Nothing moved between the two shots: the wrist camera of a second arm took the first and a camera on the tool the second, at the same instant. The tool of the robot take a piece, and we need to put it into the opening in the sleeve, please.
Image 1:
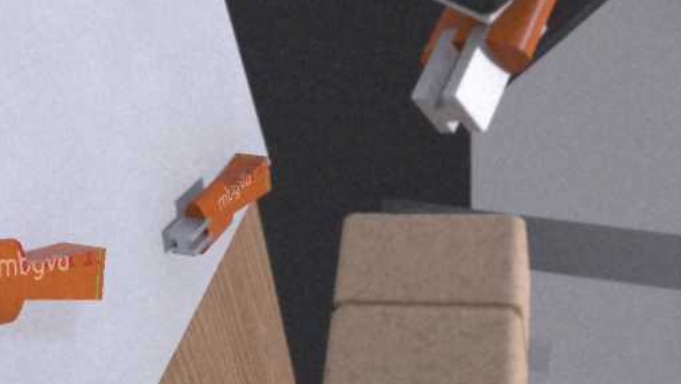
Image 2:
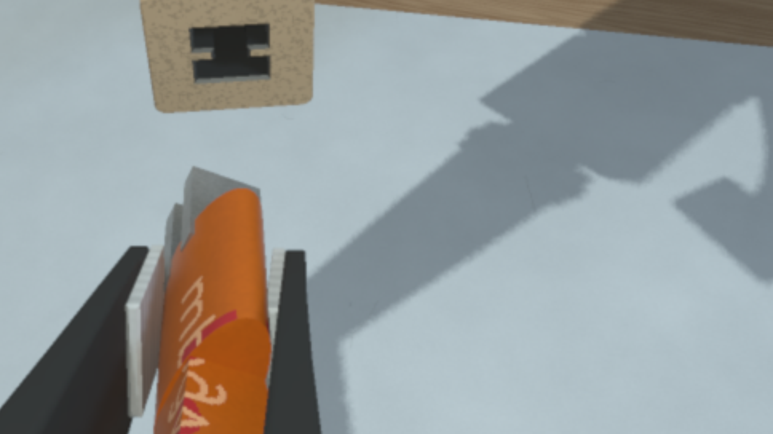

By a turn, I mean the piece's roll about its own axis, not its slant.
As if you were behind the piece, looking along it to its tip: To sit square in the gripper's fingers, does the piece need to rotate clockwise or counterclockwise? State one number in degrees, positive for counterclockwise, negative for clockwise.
24
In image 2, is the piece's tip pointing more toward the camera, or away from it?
away
